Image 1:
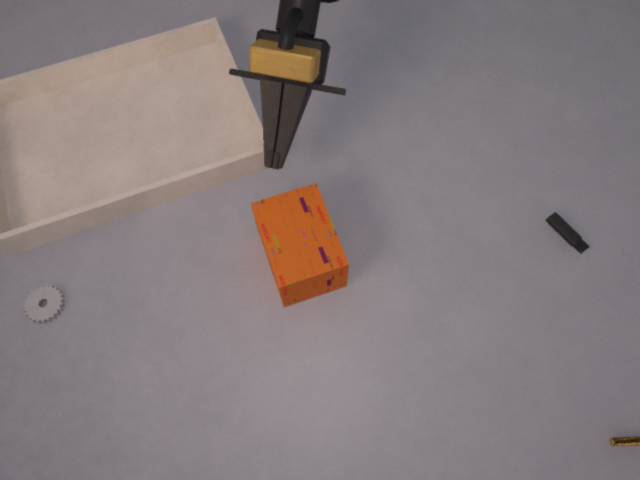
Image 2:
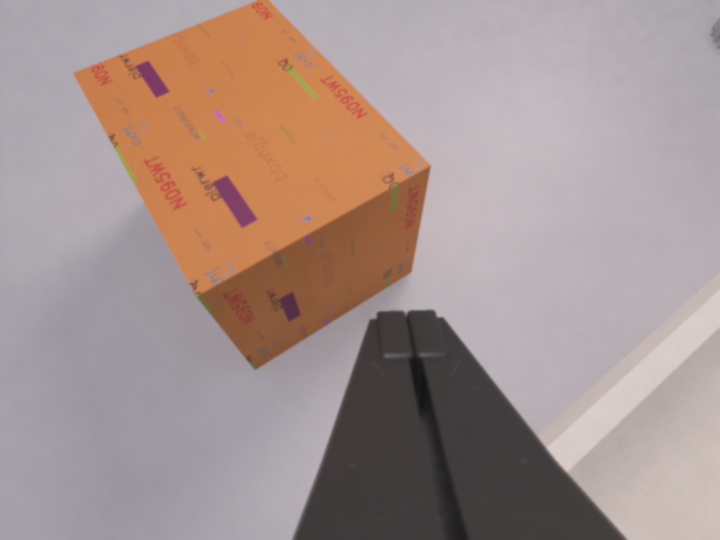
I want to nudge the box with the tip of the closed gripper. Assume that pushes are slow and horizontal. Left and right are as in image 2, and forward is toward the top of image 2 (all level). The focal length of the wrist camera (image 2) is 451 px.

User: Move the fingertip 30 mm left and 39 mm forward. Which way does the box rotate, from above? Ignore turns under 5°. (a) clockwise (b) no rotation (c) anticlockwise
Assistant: b
